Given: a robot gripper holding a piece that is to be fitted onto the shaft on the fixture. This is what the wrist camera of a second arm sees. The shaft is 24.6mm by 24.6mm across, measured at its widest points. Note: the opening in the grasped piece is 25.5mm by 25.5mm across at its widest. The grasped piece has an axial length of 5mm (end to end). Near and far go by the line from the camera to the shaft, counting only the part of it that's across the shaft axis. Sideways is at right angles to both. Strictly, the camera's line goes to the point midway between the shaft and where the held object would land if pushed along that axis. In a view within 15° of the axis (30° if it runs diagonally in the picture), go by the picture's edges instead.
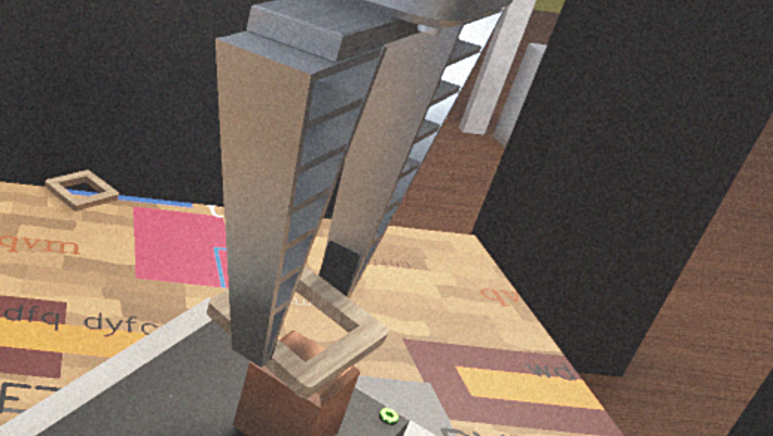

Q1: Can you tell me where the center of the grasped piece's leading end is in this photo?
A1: [294, 327]
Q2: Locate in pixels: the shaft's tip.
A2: [307, 361]
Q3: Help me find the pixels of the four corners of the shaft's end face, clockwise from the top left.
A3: [260, 357], [295, 330], [353, 365], [319, 395]
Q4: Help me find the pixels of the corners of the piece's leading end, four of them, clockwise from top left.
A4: [203, 312], [286, 266], [385, 342], [303, 401]
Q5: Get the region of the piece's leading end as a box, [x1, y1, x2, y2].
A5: [203, 266, 385, 401]
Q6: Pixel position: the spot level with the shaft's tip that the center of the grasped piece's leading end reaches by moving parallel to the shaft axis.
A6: [285, 357]
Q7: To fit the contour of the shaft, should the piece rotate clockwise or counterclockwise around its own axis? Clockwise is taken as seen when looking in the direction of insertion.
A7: counterclockwise
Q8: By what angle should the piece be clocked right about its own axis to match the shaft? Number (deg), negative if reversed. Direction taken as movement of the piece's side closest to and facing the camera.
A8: +6
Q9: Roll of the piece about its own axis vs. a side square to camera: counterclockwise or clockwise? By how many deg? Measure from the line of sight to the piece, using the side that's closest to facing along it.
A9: 26° clockwise
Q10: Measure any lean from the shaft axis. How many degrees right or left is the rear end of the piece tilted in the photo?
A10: 3° right.
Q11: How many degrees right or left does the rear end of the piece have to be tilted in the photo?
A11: 3° left.
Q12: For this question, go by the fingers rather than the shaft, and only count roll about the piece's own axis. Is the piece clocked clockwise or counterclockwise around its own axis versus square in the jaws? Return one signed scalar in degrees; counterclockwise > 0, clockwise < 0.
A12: -6
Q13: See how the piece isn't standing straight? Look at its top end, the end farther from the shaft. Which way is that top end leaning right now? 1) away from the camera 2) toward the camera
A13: 2
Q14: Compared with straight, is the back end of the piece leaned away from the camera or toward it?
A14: Toward the camera
